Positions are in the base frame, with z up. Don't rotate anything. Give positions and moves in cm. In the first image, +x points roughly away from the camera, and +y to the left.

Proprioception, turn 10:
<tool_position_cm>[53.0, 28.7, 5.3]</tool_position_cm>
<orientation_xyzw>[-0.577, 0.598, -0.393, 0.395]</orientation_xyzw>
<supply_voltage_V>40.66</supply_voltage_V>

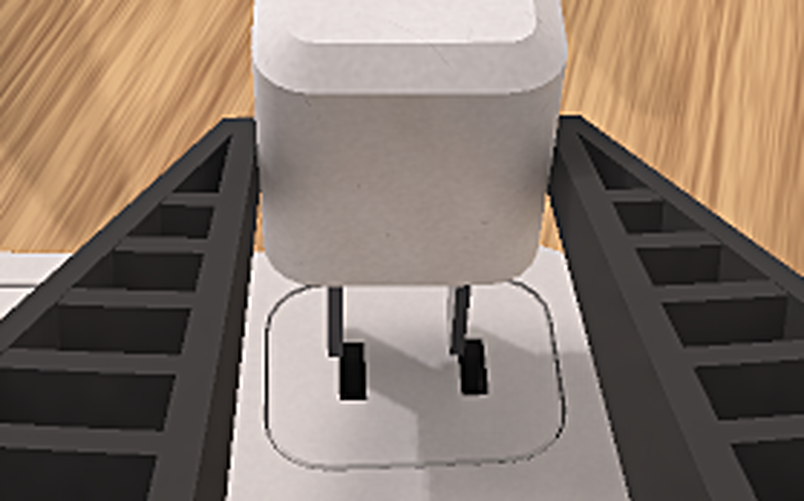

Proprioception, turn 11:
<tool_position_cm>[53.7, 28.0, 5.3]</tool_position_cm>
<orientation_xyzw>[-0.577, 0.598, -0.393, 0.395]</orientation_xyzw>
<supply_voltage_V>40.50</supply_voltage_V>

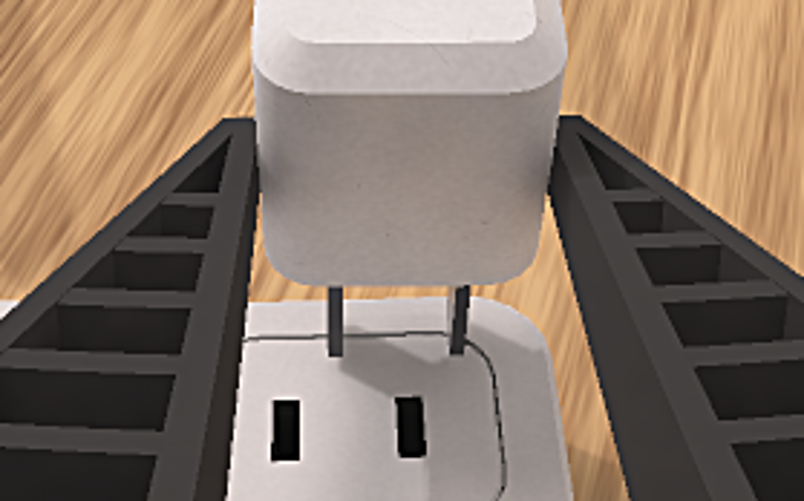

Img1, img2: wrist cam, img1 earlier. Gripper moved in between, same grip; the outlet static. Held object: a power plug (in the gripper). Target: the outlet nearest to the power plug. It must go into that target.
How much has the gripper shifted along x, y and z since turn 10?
[0.7, -0.7, 0.0]
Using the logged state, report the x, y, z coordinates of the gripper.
[53.7, 28.0, 5.3]
